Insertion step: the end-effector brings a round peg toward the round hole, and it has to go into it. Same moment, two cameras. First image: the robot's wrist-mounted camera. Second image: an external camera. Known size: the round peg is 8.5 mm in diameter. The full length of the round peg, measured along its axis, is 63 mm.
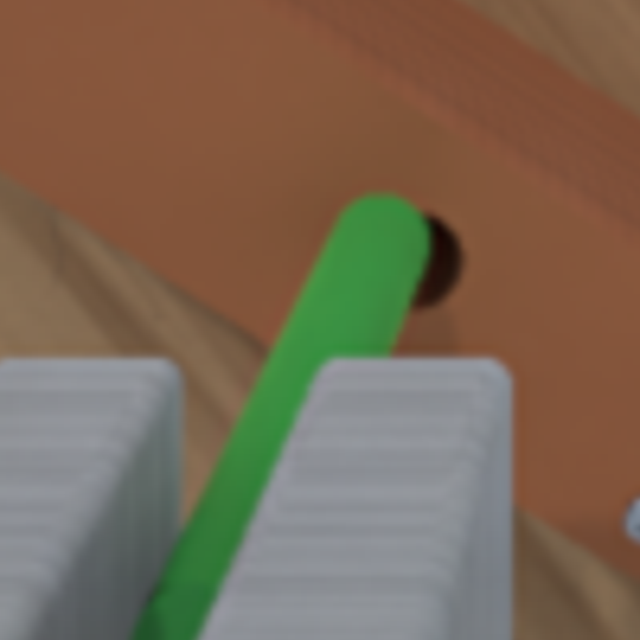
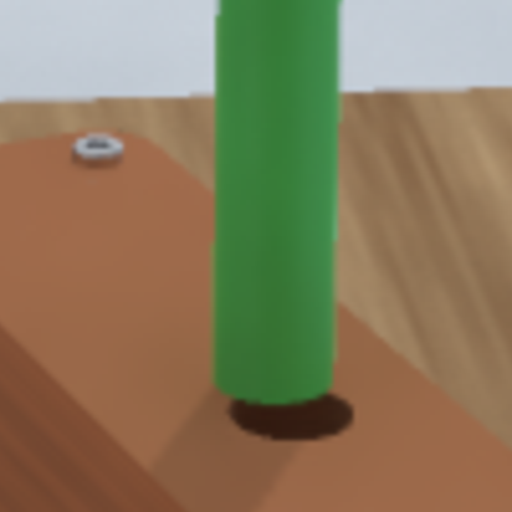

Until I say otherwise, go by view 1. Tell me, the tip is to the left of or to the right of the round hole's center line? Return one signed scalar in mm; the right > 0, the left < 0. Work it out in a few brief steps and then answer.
Tip at (380, 242), round hole at (413, 261)
Gap along the axis ≈ 1.0 mm
Pushed straight in, it lands at (382, 237)
Its miss has a component of 37.0 px to the left
Scale that way ≈ 11.34 px/mm
Offset = 37.0 / 11.34 = 3.3 mm
Final answer: -3.3

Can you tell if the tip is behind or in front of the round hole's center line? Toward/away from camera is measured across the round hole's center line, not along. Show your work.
View 1: tip at (380, 242), round hole at (413, 261)
View 2: tip at (272, 379), round hole at (291, 413)
Let g be the gap along the axis, d the offset away from view 1's camera, and s the offset to the right in view 1
s ≈ -3.3 mm
In view 1 it looks -0.8 mm out along the axis: 0.4 g + 0.92 d + 0.02 s = -0.8
In view 2 it looks 2.3 mm out along the axis: 0.9 g - 0.31 d - 0.32 s = 2.3
Solving: g = 1.0 mm, d = -1.2 mm
Final answer: In front

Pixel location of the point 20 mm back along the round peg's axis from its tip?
(337, 341)

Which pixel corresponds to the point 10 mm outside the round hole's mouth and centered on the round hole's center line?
(399, 311)

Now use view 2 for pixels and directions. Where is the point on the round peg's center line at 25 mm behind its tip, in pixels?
(278, 45)

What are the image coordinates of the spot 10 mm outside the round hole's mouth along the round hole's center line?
(296, 283)

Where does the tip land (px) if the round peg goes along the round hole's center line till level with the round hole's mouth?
(272, 392)

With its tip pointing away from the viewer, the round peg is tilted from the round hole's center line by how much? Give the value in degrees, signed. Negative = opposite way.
-2

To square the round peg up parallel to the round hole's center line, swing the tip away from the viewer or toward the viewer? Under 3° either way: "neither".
neither

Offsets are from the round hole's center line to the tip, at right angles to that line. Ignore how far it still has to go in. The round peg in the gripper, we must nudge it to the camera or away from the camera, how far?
To the camera, 3.2 mm.

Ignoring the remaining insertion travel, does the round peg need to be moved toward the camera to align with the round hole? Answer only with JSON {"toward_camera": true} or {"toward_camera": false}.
{"toward_camera": true}
